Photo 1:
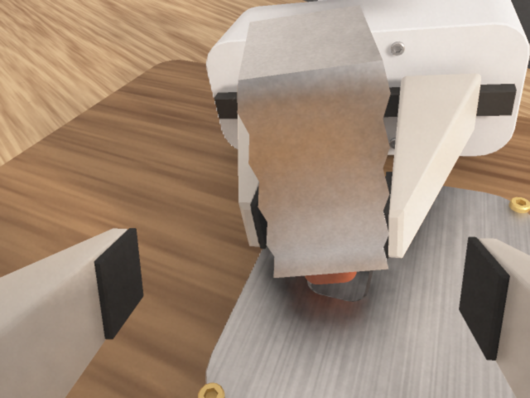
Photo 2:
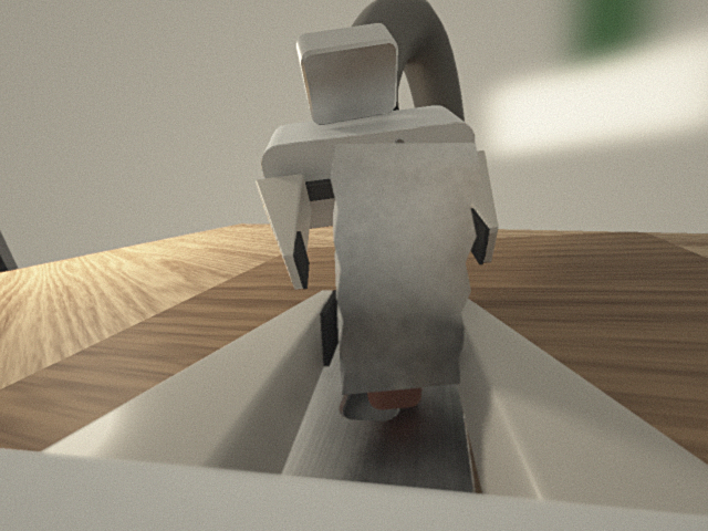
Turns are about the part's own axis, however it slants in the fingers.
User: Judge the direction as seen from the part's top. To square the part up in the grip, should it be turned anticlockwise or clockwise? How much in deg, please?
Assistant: 13° clockwise
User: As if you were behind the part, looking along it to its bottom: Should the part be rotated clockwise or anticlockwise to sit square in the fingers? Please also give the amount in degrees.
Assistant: 13° clockwise
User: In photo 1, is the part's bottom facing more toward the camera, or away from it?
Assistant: away
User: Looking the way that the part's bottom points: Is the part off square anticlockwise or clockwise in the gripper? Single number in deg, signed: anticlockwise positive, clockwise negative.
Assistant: 13
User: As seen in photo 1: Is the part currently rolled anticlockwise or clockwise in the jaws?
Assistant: anticlockwise
